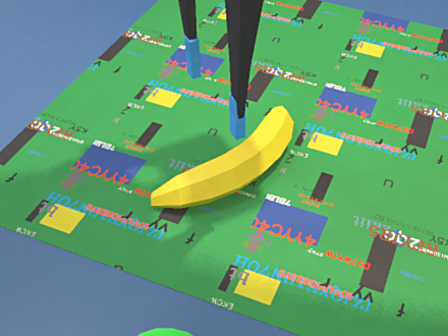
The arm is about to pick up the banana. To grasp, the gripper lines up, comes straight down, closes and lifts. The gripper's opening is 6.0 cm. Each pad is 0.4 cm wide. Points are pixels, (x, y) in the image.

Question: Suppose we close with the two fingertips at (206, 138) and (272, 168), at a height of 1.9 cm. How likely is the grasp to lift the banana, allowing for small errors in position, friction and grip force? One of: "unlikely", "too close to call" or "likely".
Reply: too close to call
